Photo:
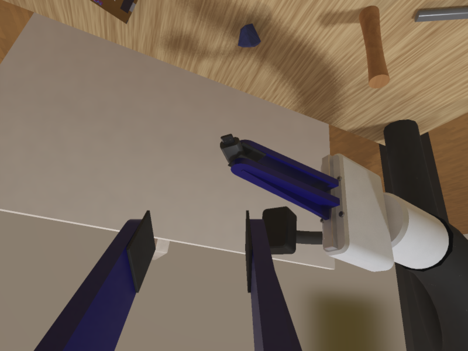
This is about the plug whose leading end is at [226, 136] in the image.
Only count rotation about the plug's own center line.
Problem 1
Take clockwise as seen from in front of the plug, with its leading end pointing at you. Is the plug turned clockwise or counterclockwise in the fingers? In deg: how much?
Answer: 15° counterclockwise
